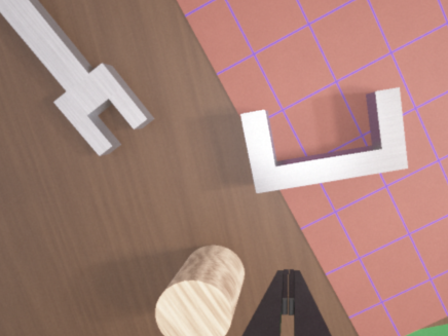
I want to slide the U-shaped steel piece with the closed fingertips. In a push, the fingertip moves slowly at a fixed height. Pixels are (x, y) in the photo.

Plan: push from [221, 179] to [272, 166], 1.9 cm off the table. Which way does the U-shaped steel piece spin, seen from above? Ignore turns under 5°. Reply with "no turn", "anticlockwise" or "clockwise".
no turn

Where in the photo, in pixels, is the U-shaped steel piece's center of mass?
[325, 150]
